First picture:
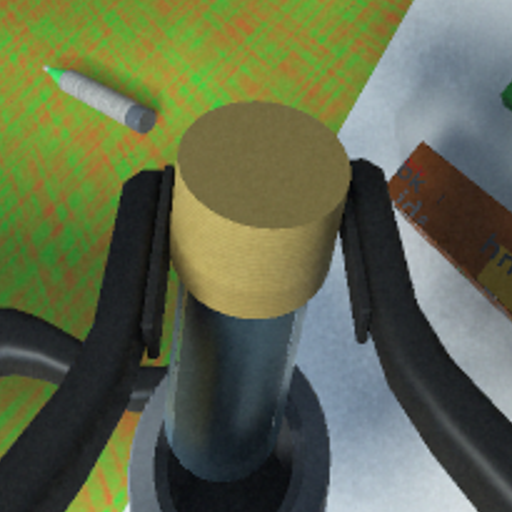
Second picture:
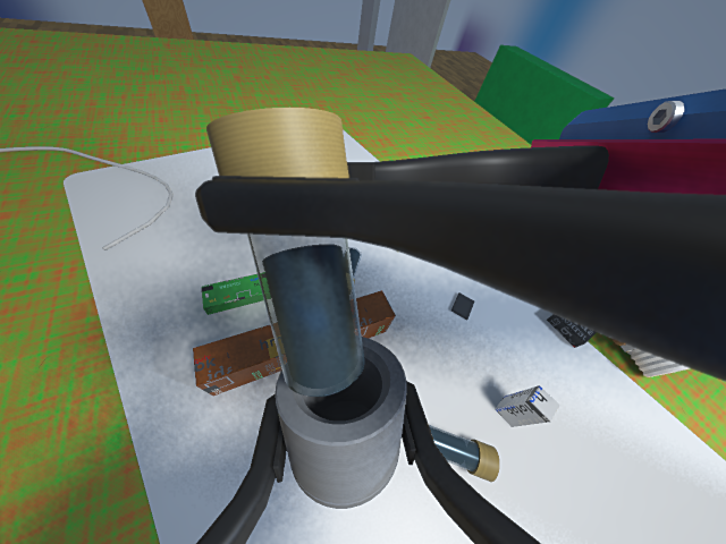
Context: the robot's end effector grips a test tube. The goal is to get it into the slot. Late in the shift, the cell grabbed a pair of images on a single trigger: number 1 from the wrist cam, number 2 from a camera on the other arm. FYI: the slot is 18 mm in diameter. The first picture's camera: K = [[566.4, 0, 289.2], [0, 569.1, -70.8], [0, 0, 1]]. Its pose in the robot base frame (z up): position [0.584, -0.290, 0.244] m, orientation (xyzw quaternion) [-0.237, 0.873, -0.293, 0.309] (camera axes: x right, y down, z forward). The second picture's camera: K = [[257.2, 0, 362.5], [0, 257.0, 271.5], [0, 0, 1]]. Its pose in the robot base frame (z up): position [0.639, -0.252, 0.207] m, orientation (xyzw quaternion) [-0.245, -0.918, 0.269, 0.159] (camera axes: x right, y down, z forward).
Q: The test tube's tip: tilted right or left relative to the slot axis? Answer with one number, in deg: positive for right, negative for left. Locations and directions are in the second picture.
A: +5

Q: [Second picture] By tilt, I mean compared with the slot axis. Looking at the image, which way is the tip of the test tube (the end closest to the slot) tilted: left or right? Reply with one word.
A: right

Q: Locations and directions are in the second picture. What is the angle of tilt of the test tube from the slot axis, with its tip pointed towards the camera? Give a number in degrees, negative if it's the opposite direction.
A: +10

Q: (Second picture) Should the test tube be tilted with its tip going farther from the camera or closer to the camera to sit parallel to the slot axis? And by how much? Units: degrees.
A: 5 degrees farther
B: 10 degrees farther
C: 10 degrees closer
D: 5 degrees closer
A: B

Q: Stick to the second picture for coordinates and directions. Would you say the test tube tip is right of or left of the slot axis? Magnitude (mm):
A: 3.3 mm left

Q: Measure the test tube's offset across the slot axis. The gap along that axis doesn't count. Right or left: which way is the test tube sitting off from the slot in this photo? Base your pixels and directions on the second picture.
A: left

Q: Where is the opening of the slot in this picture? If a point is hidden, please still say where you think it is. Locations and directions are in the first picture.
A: (230, 449)

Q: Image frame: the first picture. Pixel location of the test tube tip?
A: (223, 412)

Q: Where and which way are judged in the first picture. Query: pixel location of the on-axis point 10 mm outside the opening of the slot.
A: (227, 416)

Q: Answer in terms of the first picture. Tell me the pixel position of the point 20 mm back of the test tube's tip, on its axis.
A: (239, 314)

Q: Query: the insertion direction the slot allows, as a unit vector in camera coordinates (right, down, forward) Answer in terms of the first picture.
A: [-0.01, 0.88, 0.48]

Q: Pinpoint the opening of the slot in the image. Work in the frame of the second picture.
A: (342, 376)

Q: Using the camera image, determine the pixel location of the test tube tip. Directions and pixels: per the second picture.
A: (326, 369)

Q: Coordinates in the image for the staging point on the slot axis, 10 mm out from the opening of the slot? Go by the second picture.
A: (340, 342)

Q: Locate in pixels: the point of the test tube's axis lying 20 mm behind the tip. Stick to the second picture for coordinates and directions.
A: (308, 282)

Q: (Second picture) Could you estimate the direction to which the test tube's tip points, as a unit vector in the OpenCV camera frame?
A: [0.12, 0.94, 0.31]

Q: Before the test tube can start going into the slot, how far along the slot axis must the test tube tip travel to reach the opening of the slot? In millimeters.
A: 3.0 mm

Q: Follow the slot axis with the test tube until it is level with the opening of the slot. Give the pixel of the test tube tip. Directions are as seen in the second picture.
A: (327, 379)

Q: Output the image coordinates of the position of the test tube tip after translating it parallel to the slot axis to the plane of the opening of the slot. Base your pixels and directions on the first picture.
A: (224, 422)
